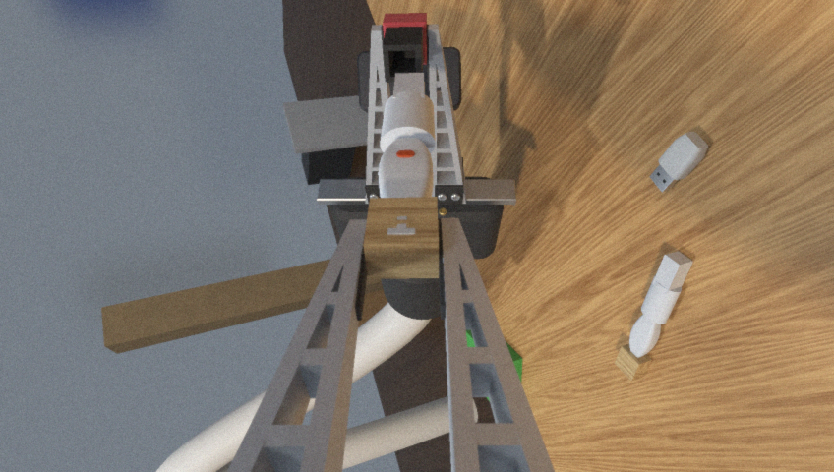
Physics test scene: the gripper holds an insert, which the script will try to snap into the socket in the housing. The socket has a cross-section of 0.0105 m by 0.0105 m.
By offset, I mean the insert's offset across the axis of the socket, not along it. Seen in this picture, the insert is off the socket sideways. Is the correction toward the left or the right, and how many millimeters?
Toward the left, 4.0 mm
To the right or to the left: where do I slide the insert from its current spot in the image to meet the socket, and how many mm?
To the left, 4.0 mm
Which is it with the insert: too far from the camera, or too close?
Too close to the camera, 0.9 mm.
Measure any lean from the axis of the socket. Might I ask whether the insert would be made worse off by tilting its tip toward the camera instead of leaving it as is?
No
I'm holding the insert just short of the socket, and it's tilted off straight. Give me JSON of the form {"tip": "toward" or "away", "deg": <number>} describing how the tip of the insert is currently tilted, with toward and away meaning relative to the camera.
{"tip": "away", "deg": 3.9}
